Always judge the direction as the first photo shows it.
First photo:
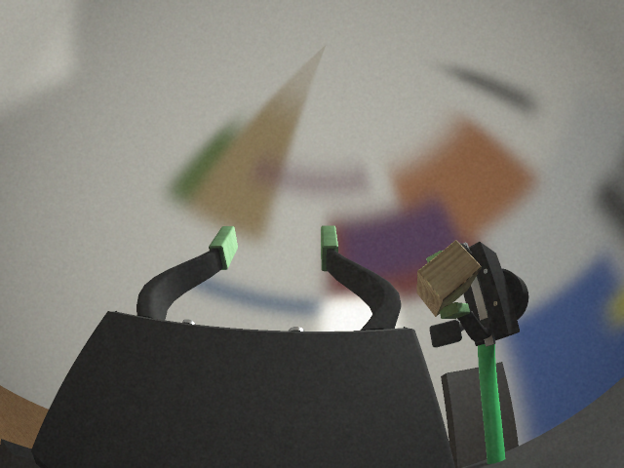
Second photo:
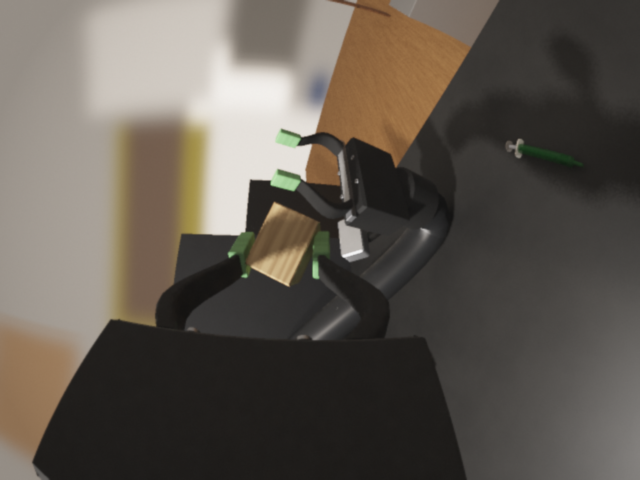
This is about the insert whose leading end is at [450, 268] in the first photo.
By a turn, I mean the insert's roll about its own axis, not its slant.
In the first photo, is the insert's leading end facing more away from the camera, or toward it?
Toward
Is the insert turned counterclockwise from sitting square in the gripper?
Yes
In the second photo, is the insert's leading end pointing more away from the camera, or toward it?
Away
